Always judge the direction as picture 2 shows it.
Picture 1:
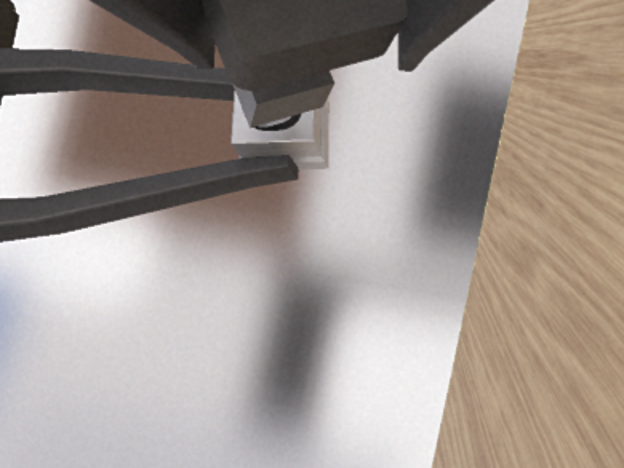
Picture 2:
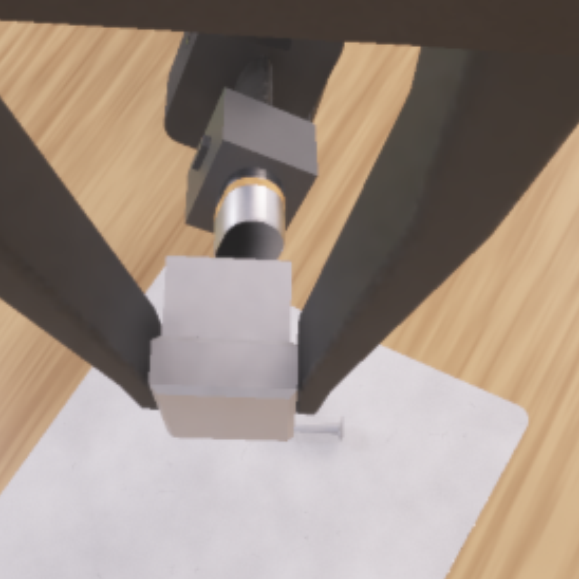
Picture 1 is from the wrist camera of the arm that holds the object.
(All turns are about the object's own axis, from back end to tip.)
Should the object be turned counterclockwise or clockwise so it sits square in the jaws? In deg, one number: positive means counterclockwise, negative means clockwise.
+23
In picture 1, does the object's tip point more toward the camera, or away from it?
away
